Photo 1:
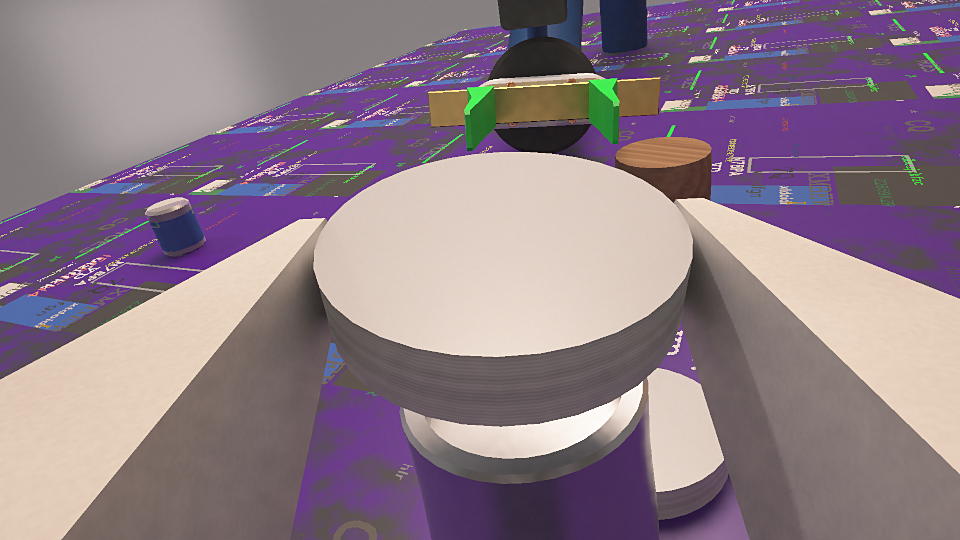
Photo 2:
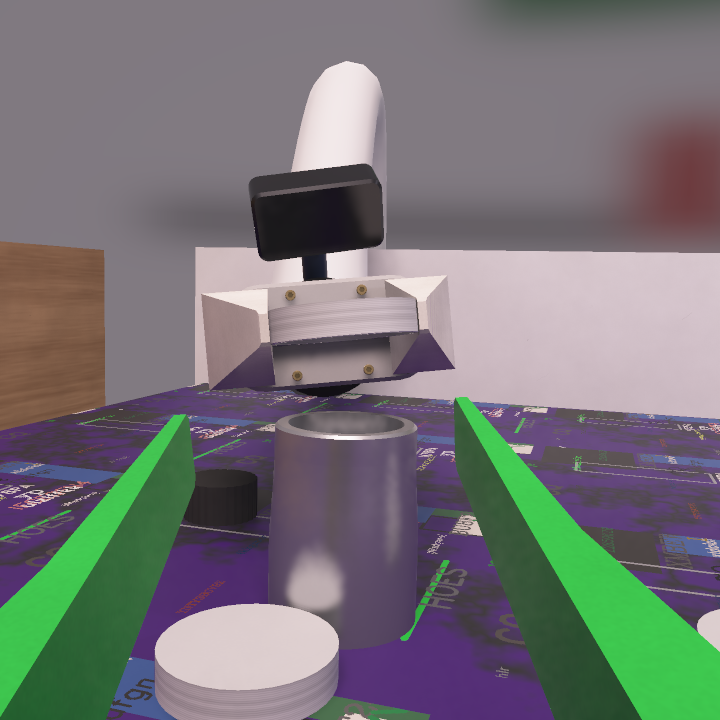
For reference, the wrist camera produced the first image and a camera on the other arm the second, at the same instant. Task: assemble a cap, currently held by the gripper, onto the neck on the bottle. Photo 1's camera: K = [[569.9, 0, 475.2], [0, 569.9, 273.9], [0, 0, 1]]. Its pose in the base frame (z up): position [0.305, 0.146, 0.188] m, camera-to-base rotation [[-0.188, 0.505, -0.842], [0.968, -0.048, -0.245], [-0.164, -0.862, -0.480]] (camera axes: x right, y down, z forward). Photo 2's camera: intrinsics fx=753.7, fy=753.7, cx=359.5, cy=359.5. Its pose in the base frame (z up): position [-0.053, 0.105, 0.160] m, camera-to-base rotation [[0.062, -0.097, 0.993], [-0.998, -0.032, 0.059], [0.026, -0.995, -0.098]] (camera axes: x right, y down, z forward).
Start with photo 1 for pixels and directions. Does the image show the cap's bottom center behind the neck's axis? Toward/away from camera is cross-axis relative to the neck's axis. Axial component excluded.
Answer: No
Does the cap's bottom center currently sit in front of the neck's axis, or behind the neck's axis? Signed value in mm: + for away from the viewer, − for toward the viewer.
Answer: -13
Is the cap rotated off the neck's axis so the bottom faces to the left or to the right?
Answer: Left
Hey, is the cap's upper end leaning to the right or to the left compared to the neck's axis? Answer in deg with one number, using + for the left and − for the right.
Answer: -5
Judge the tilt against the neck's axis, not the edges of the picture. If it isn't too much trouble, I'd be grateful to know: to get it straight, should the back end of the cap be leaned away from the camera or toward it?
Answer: Away
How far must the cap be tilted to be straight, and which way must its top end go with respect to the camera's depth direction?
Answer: 7 degrees, top end away from the camera
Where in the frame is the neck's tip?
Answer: (519, 379)
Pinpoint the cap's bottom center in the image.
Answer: (502, 292)
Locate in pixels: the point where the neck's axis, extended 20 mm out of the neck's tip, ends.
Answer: (506, 298)
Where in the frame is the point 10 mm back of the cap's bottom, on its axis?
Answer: (499, 240)
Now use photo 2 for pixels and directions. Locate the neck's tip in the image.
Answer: (346, 422)
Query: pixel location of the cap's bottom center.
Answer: (344, 338)
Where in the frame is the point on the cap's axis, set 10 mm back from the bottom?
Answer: (342, 312)
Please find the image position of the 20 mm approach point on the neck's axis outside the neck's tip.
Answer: (347, 367)
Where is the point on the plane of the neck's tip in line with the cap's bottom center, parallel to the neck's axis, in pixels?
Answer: (342, 416)
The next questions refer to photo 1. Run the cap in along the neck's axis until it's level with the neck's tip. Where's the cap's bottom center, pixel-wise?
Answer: (524, 424)
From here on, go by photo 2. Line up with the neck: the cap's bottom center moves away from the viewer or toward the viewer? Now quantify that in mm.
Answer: 13 mm toward
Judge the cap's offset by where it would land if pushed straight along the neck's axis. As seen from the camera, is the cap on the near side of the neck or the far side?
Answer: far
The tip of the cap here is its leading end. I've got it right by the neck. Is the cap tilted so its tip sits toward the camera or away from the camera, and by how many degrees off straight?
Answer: Tip toward the camera, 6°
